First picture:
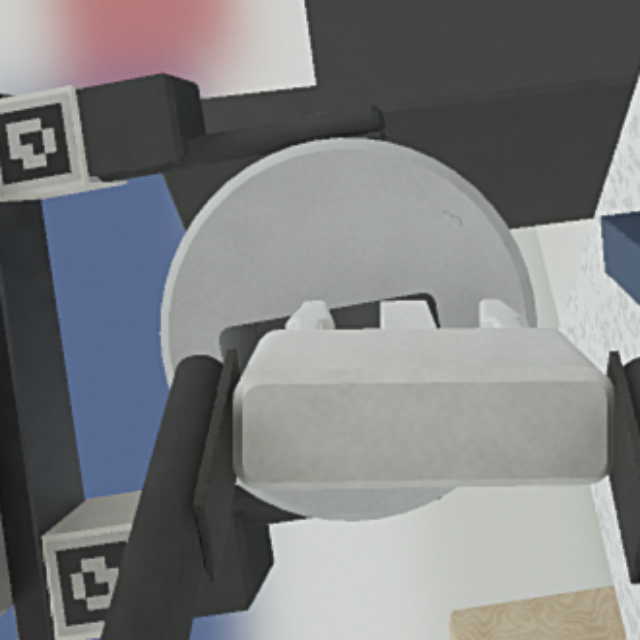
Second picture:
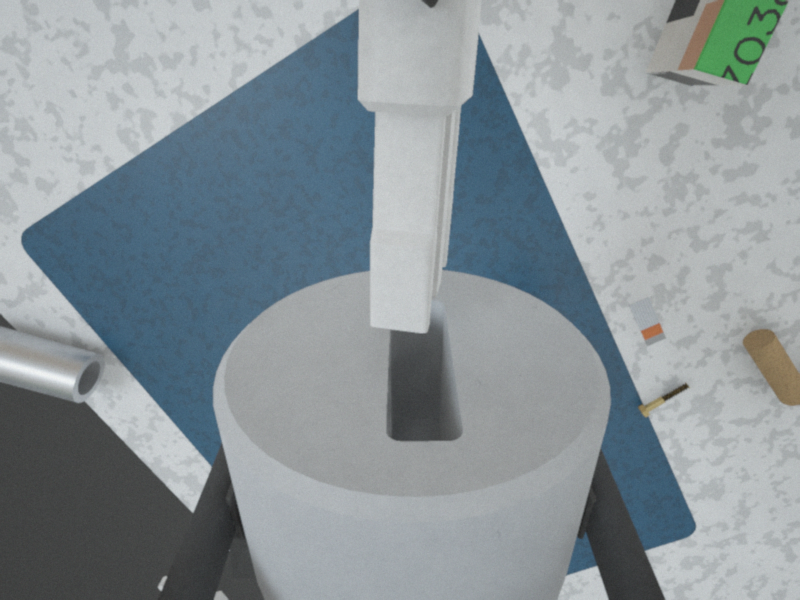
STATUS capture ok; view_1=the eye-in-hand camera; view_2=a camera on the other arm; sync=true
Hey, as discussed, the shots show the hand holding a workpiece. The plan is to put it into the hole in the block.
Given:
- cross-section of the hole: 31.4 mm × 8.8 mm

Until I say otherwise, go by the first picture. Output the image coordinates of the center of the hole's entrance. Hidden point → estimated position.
[330, 340]
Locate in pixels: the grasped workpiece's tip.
[403, 328]
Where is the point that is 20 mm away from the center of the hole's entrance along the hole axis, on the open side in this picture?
[310, 369]
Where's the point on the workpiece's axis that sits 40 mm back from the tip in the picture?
[421, 411]
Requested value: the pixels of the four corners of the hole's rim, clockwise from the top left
[217, 328], [433, 290], [444, 352], [227, 390]
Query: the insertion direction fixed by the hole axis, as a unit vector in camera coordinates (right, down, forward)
[0.05, 0.07, 1.00]
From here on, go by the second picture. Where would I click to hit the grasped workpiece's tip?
[414, 288]
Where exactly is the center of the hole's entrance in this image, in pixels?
[420, 356]
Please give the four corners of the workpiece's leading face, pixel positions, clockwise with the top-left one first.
[405, 257], [446, 261], [426, 333], [369, 326]
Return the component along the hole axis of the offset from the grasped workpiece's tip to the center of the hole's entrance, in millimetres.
4.8 mm
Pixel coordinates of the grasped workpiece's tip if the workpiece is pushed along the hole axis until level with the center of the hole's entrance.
[413, 315]
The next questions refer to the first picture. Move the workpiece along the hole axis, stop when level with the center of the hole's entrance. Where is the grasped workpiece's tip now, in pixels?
[404, 322]
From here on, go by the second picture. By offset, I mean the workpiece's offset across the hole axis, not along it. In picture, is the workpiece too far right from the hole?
No
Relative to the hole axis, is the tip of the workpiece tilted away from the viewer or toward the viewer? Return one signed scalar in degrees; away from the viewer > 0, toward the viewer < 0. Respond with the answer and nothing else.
-5
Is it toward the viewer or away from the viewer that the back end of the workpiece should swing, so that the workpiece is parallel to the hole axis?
toward
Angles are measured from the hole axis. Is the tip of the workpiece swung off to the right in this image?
No.
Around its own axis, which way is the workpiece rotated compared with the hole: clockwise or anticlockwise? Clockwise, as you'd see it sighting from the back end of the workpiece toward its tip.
clockwise
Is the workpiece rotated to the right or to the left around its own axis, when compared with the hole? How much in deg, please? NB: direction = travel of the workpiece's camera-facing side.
left, 10 degrees
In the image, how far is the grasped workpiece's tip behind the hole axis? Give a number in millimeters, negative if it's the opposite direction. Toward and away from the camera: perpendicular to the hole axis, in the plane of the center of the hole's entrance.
10.9
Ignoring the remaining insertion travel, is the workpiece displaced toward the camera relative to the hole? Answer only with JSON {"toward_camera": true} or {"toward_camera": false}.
{"toward_camera": false}
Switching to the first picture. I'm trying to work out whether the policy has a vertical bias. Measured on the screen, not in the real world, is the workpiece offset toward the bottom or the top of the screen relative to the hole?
Top
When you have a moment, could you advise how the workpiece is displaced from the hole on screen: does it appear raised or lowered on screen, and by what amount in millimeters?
Raised, 2.6 mm
